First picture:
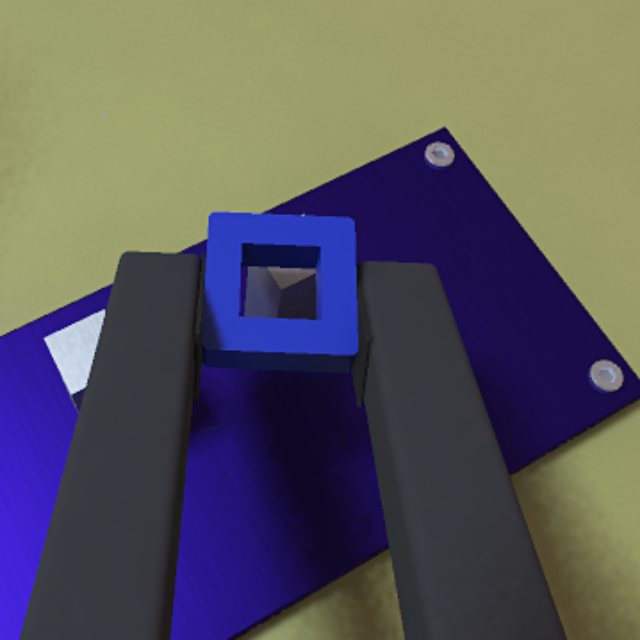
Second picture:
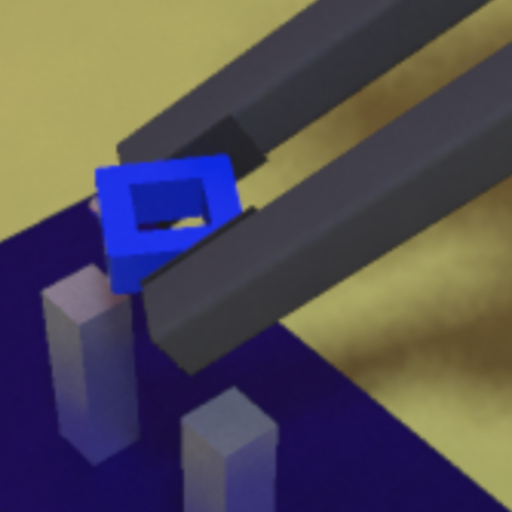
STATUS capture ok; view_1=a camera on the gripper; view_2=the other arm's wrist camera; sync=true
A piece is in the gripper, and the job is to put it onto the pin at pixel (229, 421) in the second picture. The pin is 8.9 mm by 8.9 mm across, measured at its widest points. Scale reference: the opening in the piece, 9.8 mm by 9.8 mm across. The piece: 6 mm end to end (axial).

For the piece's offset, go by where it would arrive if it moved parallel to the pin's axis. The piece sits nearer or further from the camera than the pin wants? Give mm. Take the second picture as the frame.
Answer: Further, 24 mm.

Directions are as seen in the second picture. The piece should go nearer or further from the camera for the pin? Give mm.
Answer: Nearer, 24 mm.

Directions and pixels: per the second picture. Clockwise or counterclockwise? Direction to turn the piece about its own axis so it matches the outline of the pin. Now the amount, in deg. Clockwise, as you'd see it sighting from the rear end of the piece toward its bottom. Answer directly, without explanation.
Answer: 31° counterclockwise

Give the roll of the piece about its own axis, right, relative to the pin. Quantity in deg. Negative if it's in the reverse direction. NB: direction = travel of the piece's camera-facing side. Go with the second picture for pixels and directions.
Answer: -31

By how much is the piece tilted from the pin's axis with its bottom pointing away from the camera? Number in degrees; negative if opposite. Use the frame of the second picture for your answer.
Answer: 0

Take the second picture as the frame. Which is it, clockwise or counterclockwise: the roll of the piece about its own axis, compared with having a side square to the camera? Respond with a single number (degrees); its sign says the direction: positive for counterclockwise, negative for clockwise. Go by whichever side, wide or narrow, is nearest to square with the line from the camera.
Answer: 6
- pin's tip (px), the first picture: (88, 350)
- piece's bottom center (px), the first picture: (277, 302)
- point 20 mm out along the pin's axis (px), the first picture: (66, 288)
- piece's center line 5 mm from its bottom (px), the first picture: (280, 285)
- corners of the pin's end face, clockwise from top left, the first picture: (43, 338), (104, 309), (132, 363), (70, 394)
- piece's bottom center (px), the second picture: (171, 243)
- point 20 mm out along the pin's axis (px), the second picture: (229, 303)
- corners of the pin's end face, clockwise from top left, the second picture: (181, 418), (233, 386), (277, 424), (224, 457)
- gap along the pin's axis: 9 mm
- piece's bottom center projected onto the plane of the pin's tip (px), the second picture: (173, 297)
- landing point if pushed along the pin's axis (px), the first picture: (273, 329)

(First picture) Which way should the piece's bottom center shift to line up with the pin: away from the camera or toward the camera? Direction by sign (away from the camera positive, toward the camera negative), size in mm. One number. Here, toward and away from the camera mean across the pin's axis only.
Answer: -1
